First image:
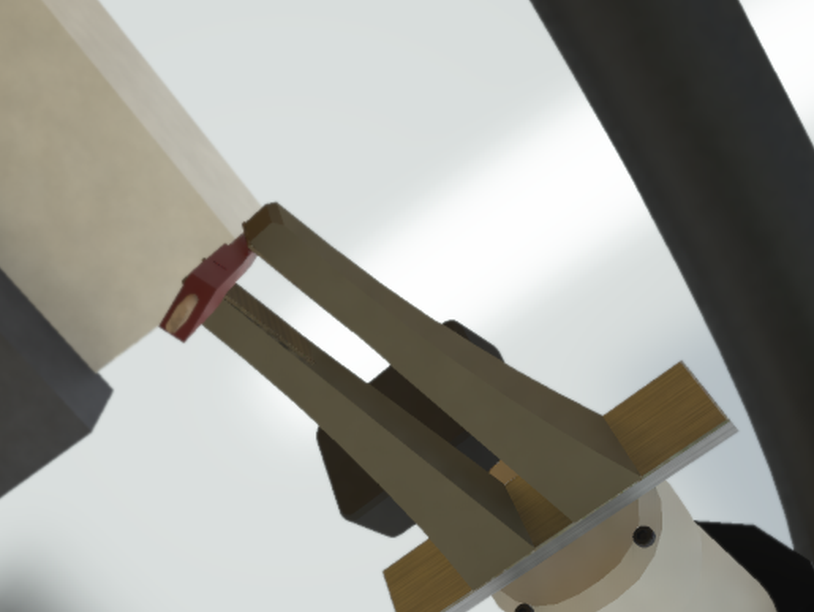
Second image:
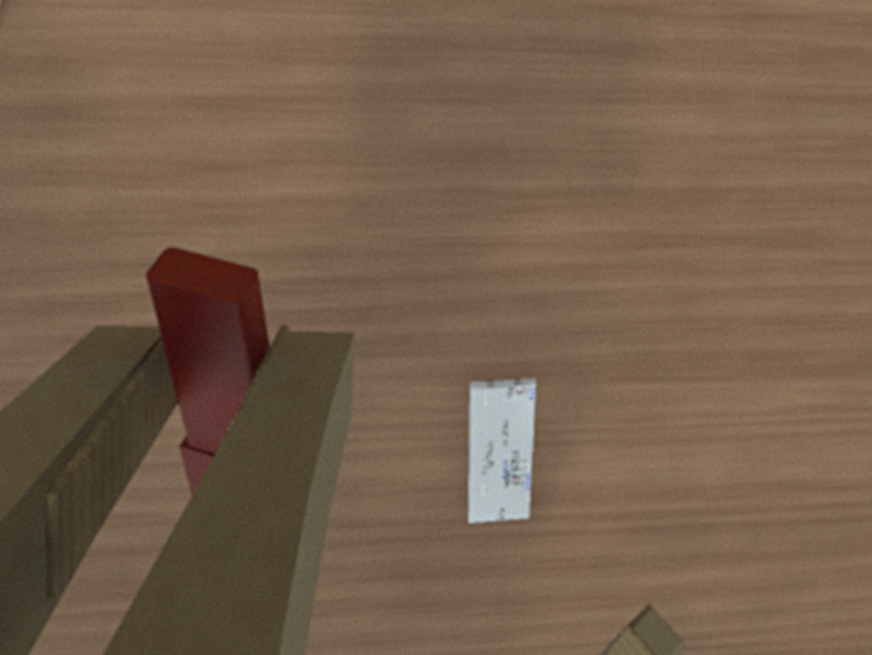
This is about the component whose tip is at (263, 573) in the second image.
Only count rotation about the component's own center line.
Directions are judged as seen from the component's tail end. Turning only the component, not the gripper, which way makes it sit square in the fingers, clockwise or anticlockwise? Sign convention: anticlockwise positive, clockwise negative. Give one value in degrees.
+16.0
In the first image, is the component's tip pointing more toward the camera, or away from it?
Toward
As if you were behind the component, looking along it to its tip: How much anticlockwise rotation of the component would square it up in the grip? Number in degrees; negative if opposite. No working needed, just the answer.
+16.0
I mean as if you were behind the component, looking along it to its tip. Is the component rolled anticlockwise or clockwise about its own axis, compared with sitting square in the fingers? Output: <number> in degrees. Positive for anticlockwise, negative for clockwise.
-16.0
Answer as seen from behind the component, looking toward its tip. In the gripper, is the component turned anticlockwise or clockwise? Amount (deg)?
Clockwise, 16.0°
